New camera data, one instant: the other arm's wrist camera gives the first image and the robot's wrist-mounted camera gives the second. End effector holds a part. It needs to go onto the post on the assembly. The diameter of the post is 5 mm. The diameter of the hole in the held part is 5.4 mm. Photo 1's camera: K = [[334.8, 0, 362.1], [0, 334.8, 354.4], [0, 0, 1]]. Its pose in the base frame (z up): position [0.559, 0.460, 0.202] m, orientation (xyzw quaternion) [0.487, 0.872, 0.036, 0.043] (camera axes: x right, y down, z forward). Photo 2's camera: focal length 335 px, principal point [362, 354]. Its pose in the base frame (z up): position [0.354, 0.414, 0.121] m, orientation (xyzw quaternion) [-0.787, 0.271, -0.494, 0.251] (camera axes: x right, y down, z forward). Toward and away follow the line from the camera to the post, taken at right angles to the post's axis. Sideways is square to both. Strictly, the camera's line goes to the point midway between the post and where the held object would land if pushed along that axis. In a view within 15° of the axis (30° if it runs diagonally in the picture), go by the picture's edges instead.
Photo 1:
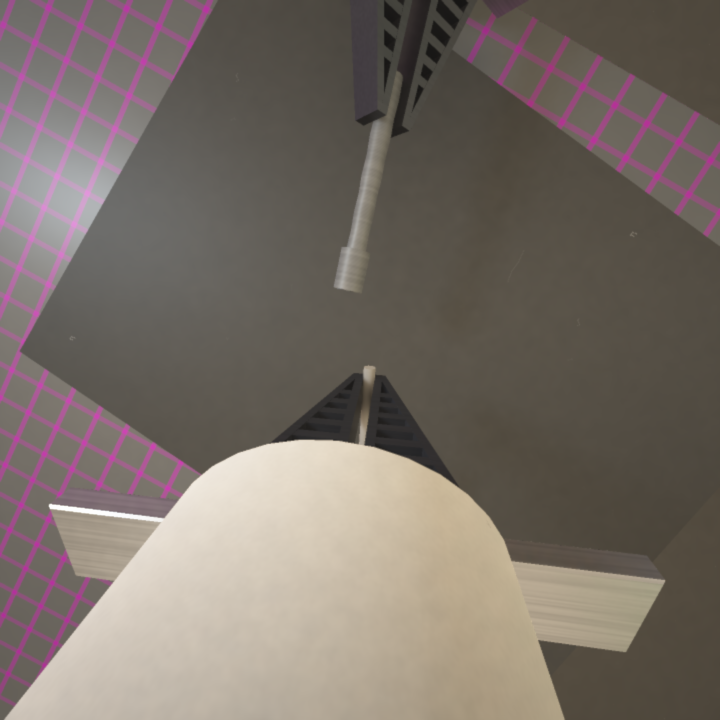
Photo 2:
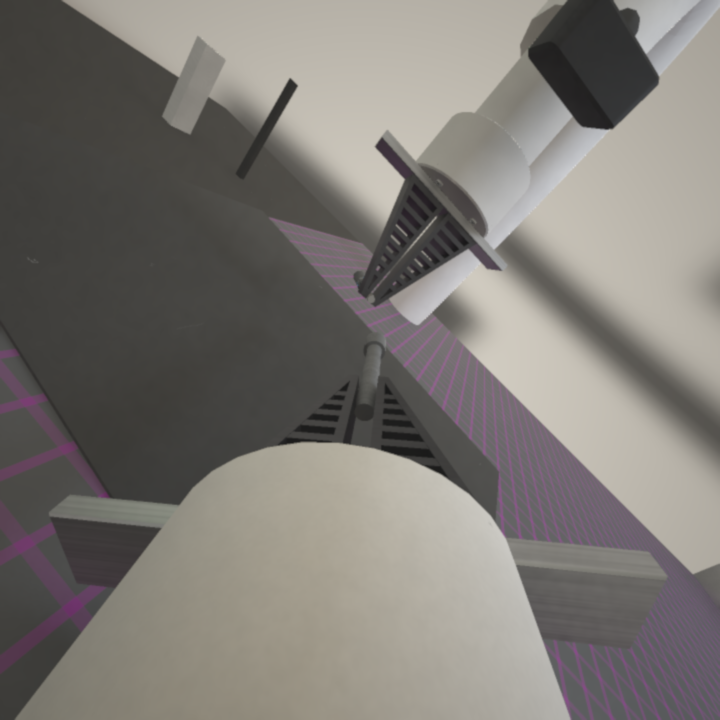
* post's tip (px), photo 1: [369, 367]
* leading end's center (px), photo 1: [347, 290]
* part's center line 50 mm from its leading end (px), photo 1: [372, 174]
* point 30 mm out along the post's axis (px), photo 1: [374, 297]
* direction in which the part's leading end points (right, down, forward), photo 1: [-0.22, 0.96, 0.17]
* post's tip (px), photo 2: [371, 299]
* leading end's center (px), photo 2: [375, 341]
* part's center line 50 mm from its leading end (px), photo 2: [370, 373]
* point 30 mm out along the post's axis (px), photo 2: [377, 310]
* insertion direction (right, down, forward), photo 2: [-0.10, -0.38, 0.92]
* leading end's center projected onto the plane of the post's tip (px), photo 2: [370, 327]
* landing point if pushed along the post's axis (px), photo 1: [344, 355]
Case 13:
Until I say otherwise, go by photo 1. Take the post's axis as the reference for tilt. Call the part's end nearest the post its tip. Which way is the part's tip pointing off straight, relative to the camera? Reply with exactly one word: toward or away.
toward
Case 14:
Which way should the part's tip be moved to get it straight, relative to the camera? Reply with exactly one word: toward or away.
away
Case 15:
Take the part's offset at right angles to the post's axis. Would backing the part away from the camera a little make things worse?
Yes
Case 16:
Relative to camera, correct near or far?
Near
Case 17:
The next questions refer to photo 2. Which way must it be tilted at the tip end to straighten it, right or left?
left
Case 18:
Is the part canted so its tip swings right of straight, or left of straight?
Right
